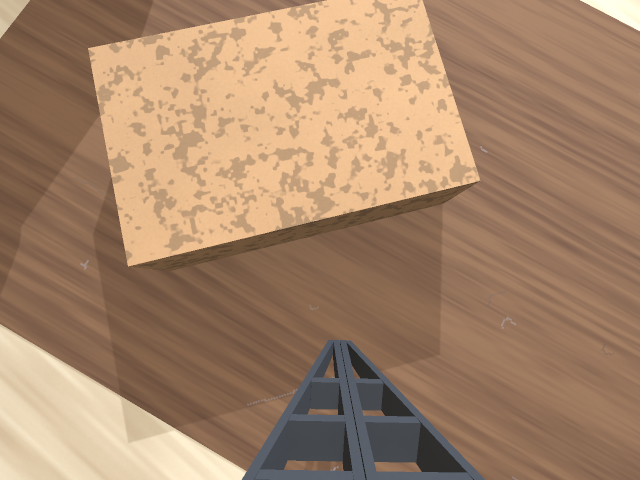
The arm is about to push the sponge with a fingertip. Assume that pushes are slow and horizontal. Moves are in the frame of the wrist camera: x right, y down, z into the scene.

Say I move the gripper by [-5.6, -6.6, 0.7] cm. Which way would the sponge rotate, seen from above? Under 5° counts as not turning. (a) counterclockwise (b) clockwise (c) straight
b

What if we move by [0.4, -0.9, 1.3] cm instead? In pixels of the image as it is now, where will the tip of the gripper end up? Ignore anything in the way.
[348, 309]

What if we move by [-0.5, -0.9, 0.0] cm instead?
[322, 316]
